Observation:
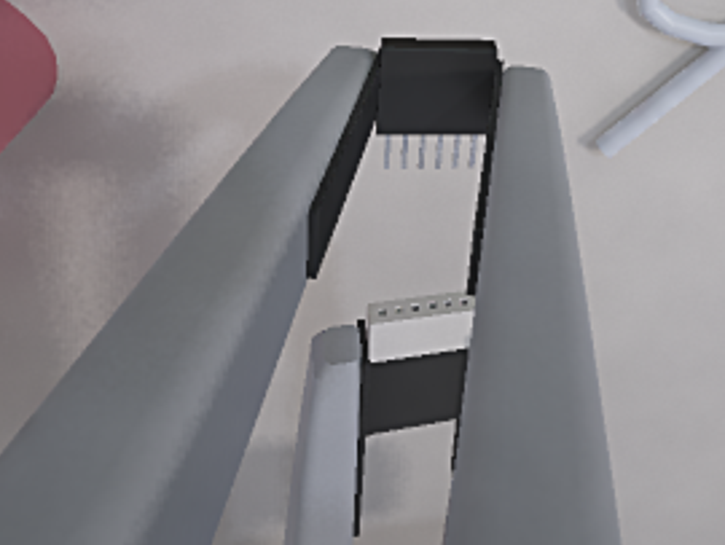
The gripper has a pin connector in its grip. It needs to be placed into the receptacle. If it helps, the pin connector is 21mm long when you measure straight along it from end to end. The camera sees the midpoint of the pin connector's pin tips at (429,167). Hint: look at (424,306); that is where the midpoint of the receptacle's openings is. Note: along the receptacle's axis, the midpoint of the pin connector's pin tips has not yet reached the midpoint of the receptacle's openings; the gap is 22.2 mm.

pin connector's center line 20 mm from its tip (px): (439,48)
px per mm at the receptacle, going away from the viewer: 5.0
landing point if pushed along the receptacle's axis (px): (418,283)
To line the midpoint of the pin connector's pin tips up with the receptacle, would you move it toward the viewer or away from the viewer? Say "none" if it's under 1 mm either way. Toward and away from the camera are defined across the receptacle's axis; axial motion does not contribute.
toward
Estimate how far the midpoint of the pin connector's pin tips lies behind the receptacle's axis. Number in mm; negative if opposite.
4.7
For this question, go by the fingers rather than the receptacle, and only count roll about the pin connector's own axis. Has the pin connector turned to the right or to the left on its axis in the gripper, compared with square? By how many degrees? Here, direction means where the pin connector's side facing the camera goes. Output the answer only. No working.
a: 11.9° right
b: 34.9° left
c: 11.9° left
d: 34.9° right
a
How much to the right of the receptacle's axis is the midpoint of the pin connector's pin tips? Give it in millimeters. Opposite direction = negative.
-1.1
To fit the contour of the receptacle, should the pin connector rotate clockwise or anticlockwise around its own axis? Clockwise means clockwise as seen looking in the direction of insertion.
anticlockwise
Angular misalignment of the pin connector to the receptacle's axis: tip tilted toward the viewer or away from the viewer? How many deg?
toward, 0.2°
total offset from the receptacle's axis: 4.8 mm
